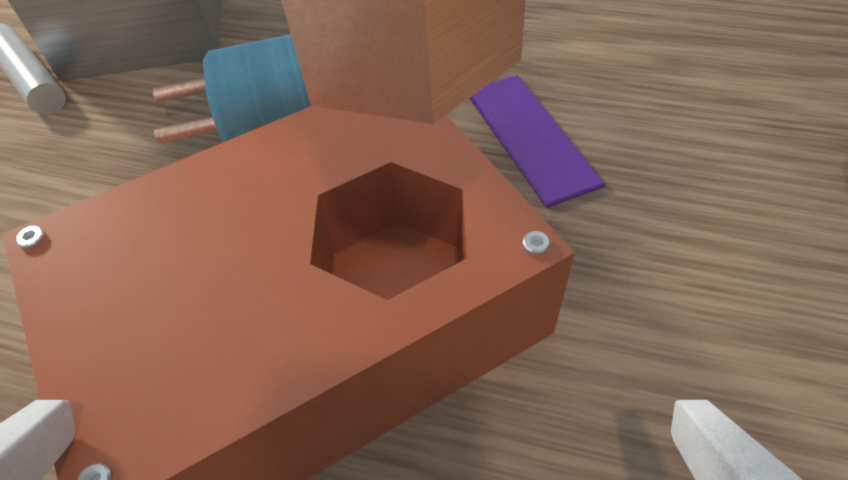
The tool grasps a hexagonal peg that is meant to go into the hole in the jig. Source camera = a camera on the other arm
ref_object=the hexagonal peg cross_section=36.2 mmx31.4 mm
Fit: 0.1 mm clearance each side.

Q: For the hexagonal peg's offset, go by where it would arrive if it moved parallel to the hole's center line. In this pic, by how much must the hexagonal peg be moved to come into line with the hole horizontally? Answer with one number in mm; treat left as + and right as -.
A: +6.2 mm
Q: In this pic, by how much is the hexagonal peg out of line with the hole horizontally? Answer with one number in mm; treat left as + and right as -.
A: -6.2 mm
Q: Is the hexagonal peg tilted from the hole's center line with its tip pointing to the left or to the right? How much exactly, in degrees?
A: right, 1°
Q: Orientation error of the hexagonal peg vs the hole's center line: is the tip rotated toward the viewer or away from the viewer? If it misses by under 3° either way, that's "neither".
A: neither
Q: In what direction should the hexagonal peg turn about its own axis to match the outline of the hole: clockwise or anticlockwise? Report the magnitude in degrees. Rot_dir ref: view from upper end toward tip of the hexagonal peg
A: clockwise, 13°
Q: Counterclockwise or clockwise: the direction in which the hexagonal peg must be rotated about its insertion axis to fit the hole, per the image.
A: clockwise
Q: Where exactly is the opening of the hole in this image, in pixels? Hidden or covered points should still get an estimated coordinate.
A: (389, 225)
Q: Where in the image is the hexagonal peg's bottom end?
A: (404, 51)
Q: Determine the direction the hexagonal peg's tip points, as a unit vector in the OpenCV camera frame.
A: [0.07, 0.58, 0.81]
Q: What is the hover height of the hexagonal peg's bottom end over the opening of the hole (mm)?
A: 42.4 mm
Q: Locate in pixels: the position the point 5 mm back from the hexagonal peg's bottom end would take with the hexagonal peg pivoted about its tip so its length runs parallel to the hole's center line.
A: (402, 23)
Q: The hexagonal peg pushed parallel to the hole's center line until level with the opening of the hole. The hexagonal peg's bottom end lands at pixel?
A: (418, 221)
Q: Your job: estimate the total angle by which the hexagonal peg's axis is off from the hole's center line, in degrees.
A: 1°
